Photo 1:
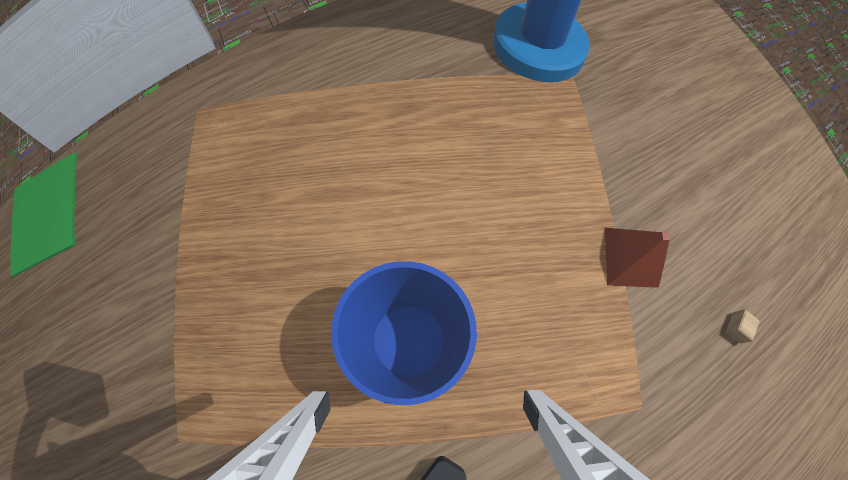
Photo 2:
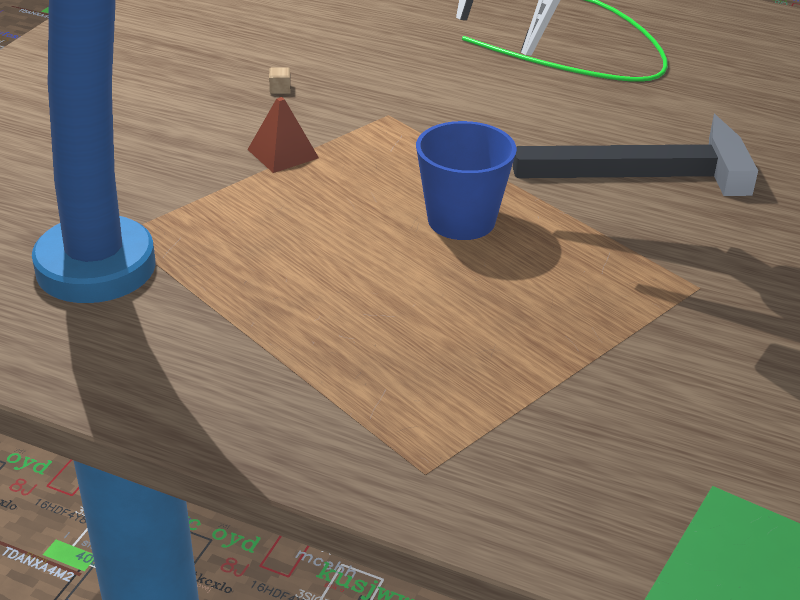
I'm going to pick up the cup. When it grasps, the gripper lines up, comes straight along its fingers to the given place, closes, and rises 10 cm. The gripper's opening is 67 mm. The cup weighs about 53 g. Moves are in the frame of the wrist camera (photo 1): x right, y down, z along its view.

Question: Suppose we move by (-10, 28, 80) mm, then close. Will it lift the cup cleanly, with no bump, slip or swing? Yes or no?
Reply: No

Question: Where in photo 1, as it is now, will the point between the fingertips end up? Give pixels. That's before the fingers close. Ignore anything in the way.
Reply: (406, 396)

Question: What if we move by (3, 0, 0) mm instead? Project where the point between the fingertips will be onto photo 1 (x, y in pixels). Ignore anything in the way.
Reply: (435, 402)
